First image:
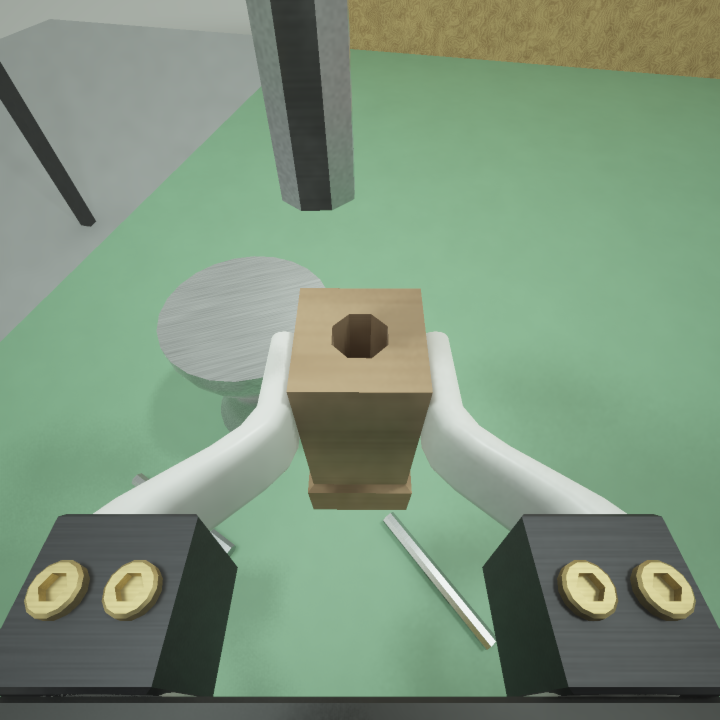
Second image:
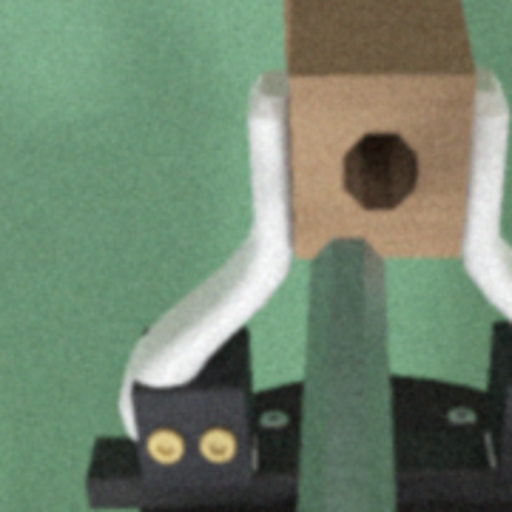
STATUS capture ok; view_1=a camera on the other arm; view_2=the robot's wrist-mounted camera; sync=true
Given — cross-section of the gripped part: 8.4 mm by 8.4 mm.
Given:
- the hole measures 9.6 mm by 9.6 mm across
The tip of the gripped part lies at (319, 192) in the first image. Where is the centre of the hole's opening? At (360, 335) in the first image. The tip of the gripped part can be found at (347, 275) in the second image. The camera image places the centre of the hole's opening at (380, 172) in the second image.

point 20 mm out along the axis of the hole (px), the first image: (359, 237)
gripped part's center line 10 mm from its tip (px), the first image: (309, 95)
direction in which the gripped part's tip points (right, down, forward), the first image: [0.03, 0.65, 0.76]
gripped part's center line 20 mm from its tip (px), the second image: (347, 365)
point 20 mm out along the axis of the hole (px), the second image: (387, 255)
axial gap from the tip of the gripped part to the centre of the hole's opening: 26 mm
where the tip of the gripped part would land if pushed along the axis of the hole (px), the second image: (342, 165)
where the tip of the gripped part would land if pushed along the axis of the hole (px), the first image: (332, 331)

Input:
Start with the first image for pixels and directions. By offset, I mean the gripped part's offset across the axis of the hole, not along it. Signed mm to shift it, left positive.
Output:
-5 mm

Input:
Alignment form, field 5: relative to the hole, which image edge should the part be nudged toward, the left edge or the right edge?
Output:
Right edge

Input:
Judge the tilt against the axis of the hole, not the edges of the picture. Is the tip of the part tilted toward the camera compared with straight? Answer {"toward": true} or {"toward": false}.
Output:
{"toward": true}

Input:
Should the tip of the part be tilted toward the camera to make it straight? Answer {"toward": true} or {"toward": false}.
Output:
{"toward": false}

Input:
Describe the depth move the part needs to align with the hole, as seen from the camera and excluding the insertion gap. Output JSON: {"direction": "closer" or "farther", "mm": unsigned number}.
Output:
{"direction": "closer", "mm": 1}

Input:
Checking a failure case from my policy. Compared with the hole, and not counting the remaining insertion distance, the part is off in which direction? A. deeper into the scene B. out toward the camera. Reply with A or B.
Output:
A
